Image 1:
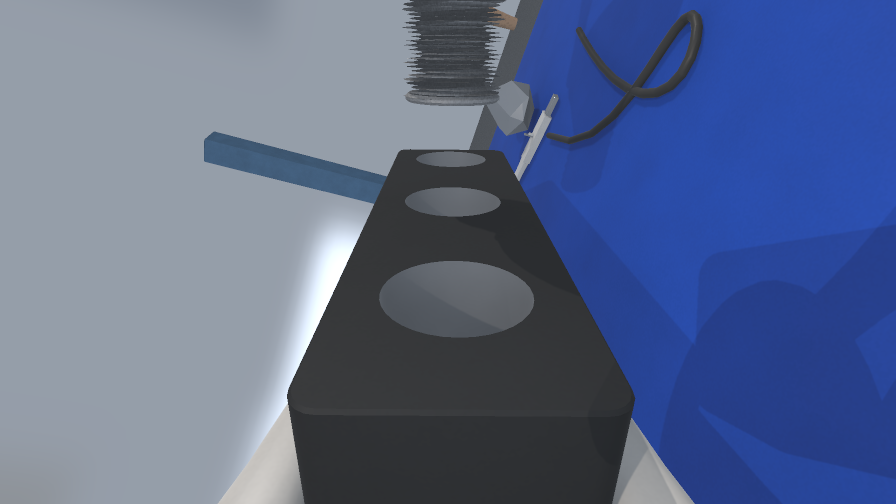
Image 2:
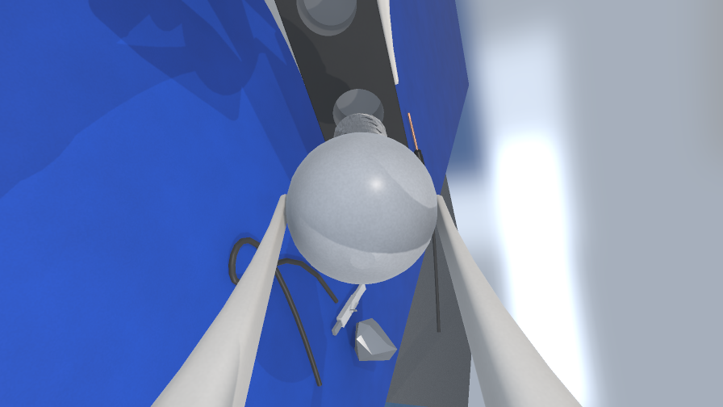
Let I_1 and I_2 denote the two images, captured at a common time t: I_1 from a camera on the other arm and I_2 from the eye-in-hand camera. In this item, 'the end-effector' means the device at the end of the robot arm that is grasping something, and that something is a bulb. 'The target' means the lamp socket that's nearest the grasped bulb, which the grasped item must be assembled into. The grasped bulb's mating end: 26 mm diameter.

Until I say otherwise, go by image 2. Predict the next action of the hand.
Shift the bulb 0.6 mm left. Then push it straight in.
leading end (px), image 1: (452, 100)
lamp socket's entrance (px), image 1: (452, 200)
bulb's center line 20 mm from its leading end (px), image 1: (453, 17)
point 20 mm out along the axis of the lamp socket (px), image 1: (453, 130)
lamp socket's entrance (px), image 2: (358, 114)
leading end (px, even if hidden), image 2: (360, 137)
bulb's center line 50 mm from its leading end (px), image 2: (361, 196)
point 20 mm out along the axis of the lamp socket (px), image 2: (358, 129)
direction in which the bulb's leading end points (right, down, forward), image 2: [-0.01, -0.58, 0.82]
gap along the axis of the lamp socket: 27.6 mm
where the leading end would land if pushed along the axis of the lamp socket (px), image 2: (359, 114)
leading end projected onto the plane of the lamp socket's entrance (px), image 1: (450, 199)
